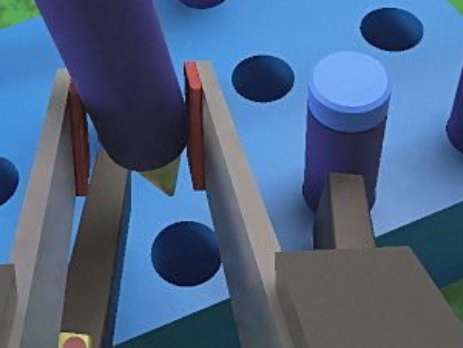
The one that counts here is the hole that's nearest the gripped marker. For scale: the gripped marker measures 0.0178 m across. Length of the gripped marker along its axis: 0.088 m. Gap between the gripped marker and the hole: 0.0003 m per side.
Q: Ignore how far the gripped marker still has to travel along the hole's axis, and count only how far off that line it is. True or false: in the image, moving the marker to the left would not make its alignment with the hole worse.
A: False
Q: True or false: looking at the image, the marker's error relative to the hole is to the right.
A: False
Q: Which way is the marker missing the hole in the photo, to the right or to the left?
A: It's missing it to the left.
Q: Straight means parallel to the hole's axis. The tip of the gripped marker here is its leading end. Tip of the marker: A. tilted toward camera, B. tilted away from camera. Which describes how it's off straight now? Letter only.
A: B
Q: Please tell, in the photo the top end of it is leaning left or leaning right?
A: left
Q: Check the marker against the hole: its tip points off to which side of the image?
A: Right
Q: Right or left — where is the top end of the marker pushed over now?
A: It is pushed over to the left.
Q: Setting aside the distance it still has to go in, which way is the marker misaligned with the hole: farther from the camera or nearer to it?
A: Nearer
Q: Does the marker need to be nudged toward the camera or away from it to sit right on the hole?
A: Away from it
